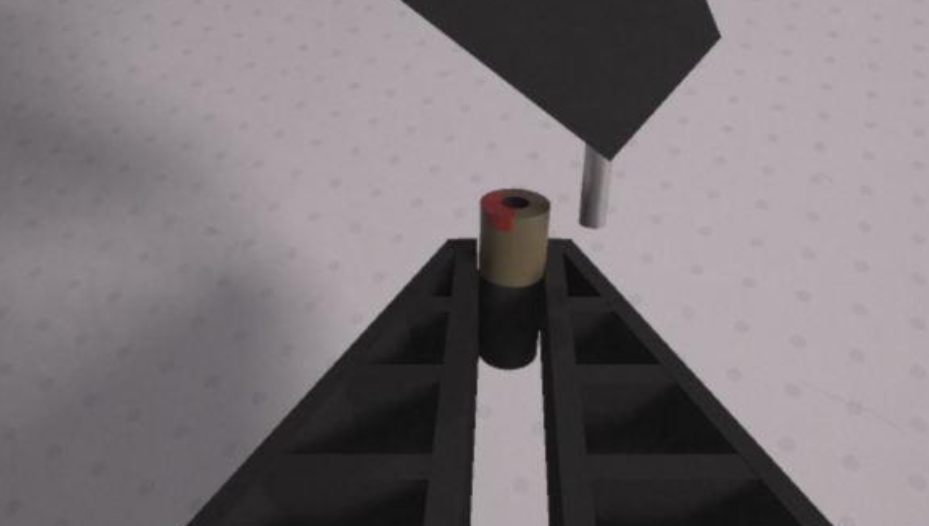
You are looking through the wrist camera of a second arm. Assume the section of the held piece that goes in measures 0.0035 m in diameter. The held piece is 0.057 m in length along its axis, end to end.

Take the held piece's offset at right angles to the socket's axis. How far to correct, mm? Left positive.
10.1 mm
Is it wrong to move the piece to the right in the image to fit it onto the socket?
Yes
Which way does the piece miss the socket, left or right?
right
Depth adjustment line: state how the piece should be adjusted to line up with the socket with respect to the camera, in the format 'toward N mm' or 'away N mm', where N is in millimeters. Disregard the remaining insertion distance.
away 5.4 mm
